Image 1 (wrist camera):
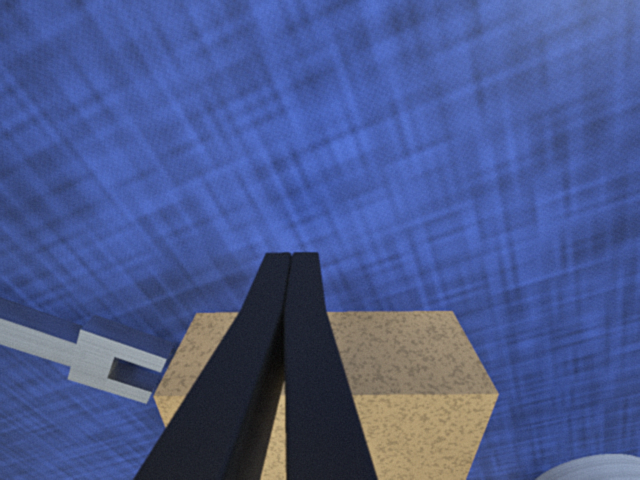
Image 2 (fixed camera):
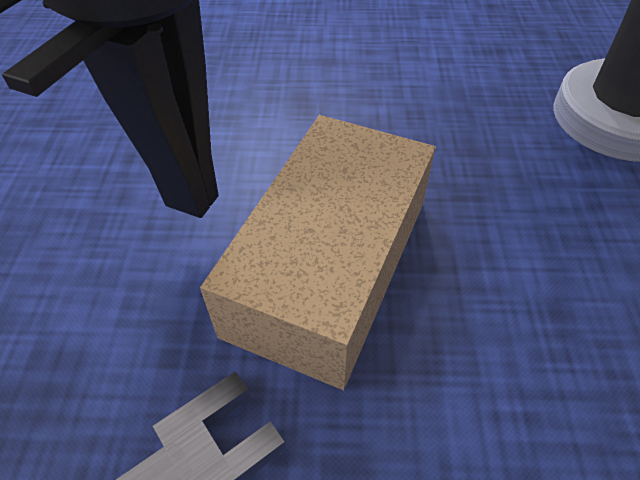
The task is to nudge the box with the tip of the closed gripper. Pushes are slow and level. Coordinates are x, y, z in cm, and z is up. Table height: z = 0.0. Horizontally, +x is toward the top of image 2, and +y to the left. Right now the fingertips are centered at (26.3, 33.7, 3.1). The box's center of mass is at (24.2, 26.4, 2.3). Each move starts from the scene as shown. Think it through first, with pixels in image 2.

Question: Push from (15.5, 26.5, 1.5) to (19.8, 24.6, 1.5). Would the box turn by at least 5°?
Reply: Center of mass: (330, 238)
Path: (330, 409) to (368, 321)
Looking along the push, its line passes 3.4 cm right of the center of mass.
Pushing on the right turns it counterclockwise.
Answer: Yes

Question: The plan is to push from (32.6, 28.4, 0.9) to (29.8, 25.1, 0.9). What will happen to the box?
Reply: Center of mass: (330, 238)
Path: (297, 150) to (350, 181)
Looking along the push, its line passes 5.1 cm left of the center of mass.
Pushing on the left turns it clockwise.
Answer: It slides, and turns clockwise by about 20° (seen from above).
